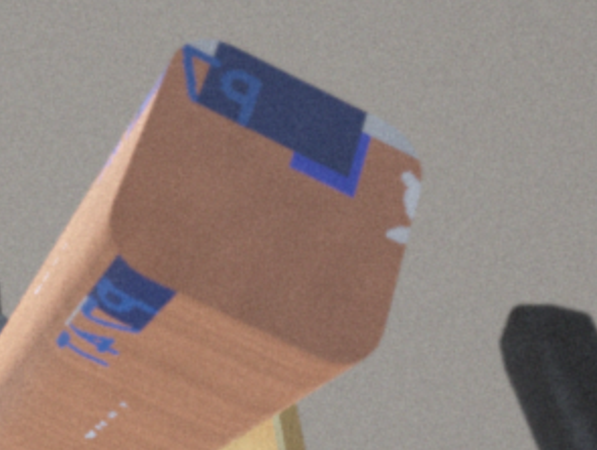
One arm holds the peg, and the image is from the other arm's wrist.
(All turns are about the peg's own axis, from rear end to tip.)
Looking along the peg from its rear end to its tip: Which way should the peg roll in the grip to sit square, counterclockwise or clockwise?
clockwise
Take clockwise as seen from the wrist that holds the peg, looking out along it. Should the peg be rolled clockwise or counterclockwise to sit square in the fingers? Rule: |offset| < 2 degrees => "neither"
clockwise
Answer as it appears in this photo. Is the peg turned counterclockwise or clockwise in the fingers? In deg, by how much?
clockwise, 28 degrees
